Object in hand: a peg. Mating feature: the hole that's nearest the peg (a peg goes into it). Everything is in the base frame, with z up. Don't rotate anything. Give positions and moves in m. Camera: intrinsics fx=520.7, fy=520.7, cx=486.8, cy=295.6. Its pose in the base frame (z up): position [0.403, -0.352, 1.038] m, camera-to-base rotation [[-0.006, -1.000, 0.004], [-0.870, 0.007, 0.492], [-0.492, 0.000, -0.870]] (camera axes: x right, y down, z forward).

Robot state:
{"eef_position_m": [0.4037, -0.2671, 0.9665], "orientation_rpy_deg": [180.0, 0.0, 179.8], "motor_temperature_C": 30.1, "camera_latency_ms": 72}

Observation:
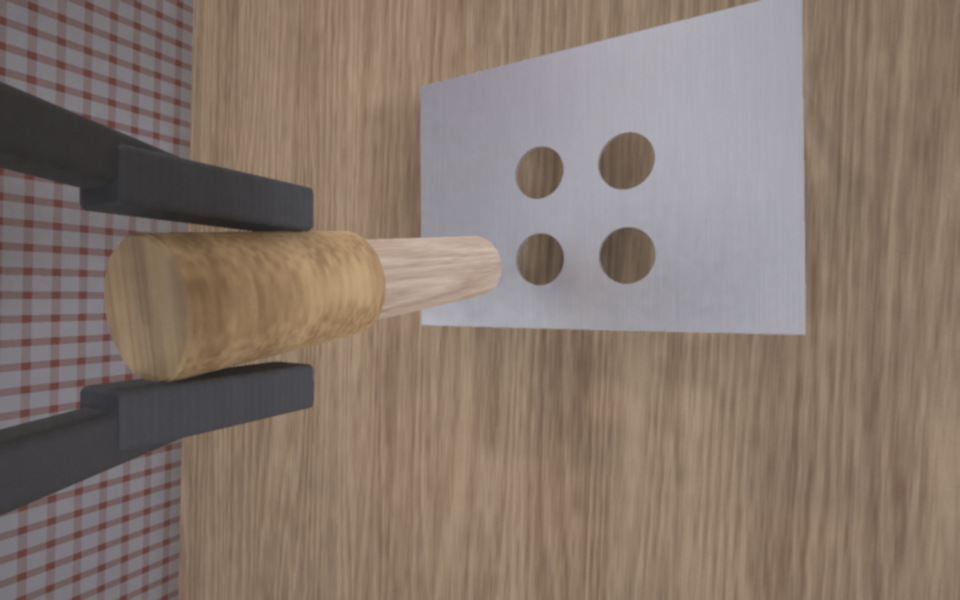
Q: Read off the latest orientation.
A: [180.0, 0.0, 179.8]
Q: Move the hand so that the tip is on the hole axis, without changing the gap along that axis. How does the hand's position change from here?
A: [0.0044, -0.0048, 0.0000]
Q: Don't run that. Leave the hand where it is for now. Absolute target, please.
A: [0.4037, -0.2671, 0.9665]
